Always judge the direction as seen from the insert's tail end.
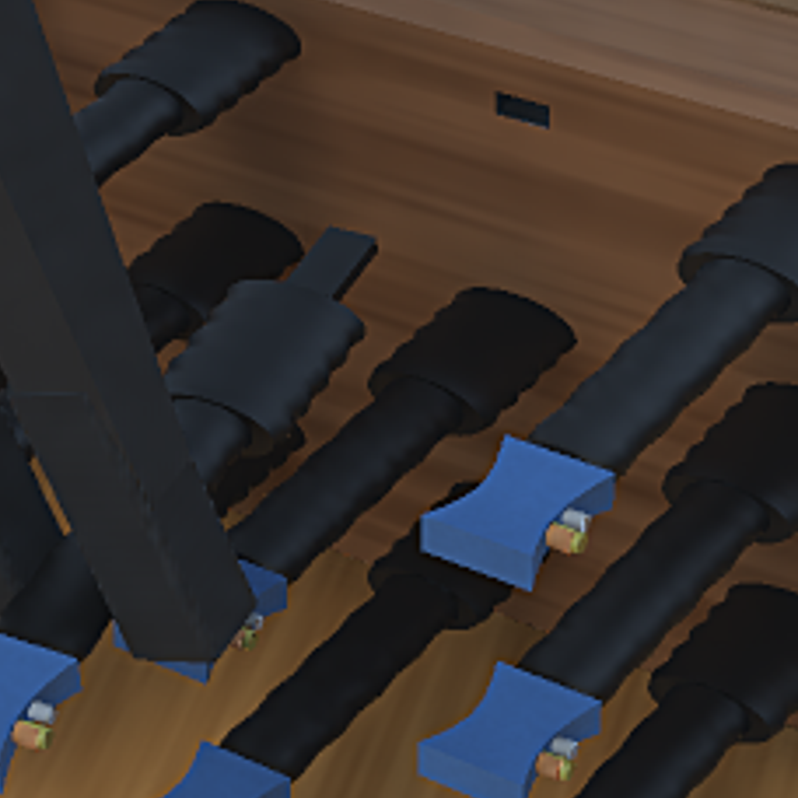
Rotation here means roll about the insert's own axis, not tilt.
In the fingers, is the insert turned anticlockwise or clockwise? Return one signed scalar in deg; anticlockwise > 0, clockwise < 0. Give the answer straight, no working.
-19
